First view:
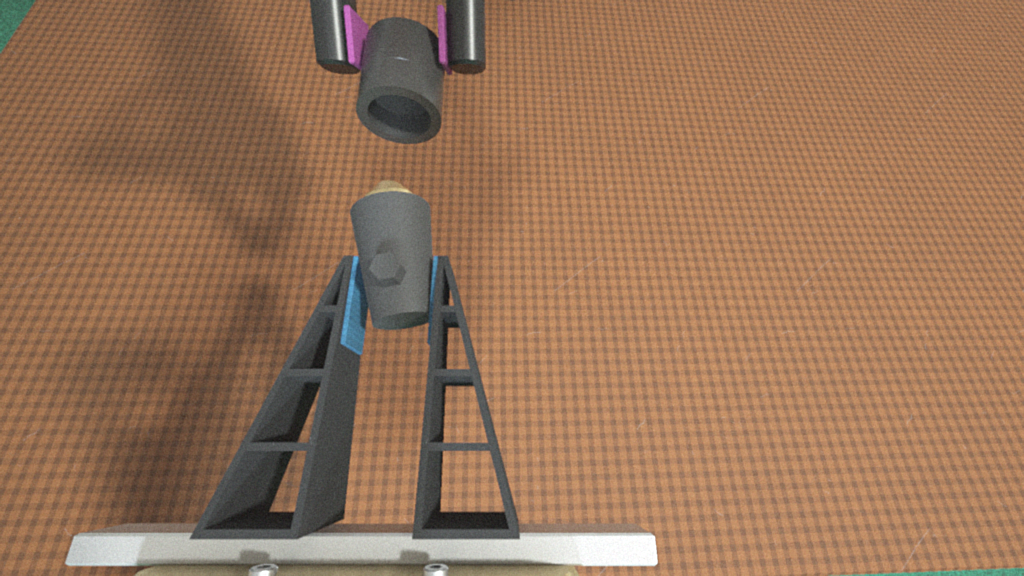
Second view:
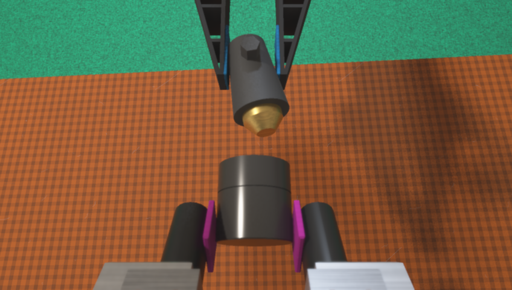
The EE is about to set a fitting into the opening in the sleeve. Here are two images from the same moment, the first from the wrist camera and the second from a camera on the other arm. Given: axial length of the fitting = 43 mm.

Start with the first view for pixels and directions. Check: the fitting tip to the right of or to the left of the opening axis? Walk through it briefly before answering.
Leading end at [388, 187], opening at [399, 117]
Gap along the axis ≈ 17.6 mm
Pushed straight in, it lands at [393, 139]
Its miss has a component of 4.2 px to the left
Scale that way ≈ 3.42 px/mm
Offset = 4.2 / 3.42 = 1.2 mm
Final answer: left

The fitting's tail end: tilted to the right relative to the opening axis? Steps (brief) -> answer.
Leading end at [388, 187]
30 mm back along its center line: [399, 278]
If it were straight, that would be at [378, 280]
The difference has a component of 20.8 px to the right
At about 3.68 px/mm, that's 20.8 / 3.68 = 5.7 mm
Its tail end leans asin(5.7 / 30) = 11° that way, so its leading end points to the left
Final answer: yes

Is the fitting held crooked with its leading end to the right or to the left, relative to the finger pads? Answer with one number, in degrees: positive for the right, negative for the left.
-11

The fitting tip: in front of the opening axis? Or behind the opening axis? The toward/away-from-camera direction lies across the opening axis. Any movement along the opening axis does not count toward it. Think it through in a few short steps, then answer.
The first view: leading end at [388, 187], opening at [399, 117]
The second view: leading end at [266, 132], opening at [254, 167]
Let g be the gap along the axis, d the offset away from the first view's camera, and s the offset to the right in the first view
s ≈ -1.2 mm
In the first view it looks 20.5 mm out along the axis: 0.78 g + 0.63 d = 20.5
In the second view it looks 13.6 mm out along the axis: 0.95 g - 0.3 d - 0.1 s = 13.6
Solving: g = 17.6 mm, d = 10.8 mm
Final answer: behind
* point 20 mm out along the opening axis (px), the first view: [393, 176]
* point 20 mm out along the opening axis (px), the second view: [254, 115]
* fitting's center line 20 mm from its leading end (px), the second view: [256, 90]
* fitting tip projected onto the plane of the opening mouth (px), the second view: [266, 175]

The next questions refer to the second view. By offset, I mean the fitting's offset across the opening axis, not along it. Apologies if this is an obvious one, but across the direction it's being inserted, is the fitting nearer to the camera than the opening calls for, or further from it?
further

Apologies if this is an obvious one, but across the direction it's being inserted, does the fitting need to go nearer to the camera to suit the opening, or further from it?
nearer
